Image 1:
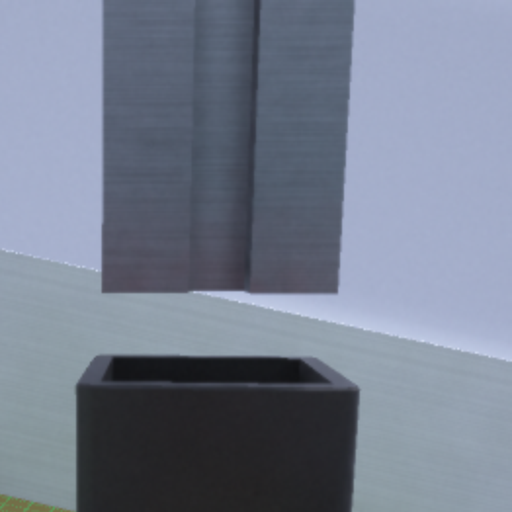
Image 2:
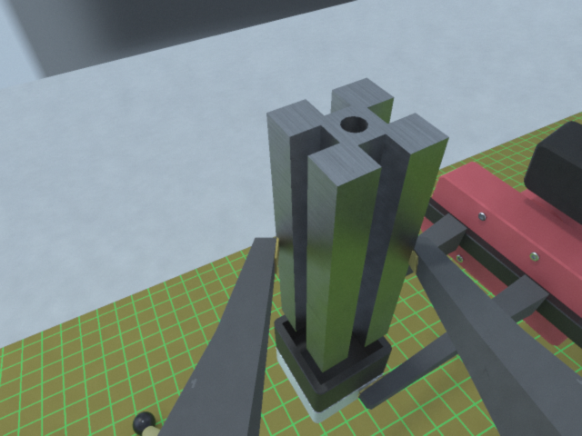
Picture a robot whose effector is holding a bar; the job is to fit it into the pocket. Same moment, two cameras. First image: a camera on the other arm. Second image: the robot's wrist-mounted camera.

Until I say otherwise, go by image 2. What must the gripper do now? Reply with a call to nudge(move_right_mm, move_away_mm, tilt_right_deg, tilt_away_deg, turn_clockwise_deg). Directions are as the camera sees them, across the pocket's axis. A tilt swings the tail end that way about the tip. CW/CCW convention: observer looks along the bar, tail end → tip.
nudge(-0.1, -0.1, 0, 0, 0)

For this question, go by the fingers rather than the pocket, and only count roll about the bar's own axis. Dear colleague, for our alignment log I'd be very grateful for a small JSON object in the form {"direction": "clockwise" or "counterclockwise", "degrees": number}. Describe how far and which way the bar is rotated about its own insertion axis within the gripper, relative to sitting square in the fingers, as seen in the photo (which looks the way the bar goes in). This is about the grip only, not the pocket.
{"direction": "counterclockwise", "degrees": 31}
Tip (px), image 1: (212, 290)
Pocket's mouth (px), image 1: (210, 368)
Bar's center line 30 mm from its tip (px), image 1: (219, 66)
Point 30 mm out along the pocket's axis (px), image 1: (216, 153)
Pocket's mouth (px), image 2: (331, 334)
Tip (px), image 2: (333, 321)
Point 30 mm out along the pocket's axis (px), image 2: (336, 296)
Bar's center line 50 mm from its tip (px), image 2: (341, 242)
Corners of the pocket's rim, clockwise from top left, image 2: (281, 323), (340, 291), (383, 346), (320, 385)
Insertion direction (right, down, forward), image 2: [0.02, 0.67, 0.74]
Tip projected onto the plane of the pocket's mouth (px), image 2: (331, 334)
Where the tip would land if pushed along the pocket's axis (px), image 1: (210, 368)
